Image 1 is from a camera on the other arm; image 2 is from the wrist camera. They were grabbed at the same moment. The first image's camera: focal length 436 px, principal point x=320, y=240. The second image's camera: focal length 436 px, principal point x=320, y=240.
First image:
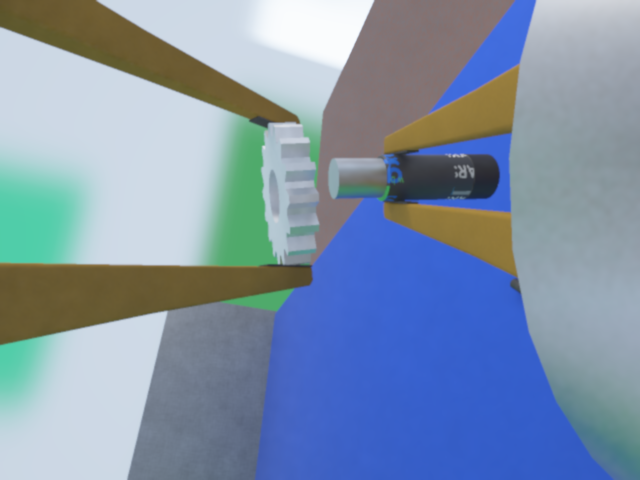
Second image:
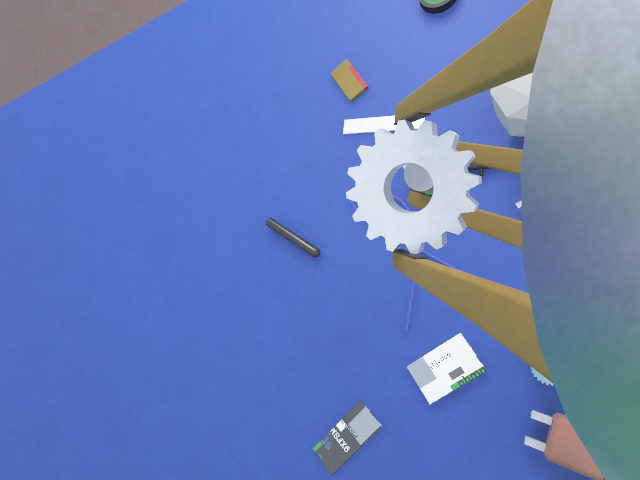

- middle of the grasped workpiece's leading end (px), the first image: x=299, y=194
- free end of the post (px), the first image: x=333, y=178
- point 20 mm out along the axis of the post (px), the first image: x=274, y=179
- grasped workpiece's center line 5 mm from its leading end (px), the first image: x=284, y=195
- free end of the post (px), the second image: x=421, y=173
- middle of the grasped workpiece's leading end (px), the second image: x=414, y=187
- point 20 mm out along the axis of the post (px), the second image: x=405, y=170
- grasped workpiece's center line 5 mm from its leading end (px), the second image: x=410, y=188
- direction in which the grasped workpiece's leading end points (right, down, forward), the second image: [0.44, -0.15, 0.88]
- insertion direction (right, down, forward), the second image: [0.47, -0.09, 0.88]
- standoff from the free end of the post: 12 mm
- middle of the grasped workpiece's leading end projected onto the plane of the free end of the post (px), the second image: x=423, y=187
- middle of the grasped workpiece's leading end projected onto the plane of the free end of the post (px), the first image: x=335, y=193
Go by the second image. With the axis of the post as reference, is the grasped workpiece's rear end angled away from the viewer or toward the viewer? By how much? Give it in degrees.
toward, 2.1 degrees
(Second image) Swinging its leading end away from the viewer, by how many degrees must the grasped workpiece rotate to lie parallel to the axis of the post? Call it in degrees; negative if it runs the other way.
-2.1
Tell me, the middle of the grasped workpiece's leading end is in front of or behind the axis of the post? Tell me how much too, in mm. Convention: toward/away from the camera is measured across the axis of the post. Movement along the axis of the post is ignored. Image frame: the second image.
in front, 2 mm
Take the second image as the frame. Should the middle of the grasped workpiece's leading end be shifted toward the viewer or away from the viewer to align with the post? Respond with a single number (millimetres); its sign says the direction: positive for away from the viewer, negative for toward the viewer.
2
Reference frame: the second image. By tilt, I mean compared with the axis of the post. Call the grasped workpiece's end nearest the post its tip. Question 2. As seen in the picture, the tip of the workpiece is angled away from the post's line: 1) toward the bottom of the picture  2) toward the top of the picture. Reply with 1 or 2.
2
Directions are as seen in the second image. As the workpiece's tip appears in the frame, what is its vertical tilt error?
Tip tilted up
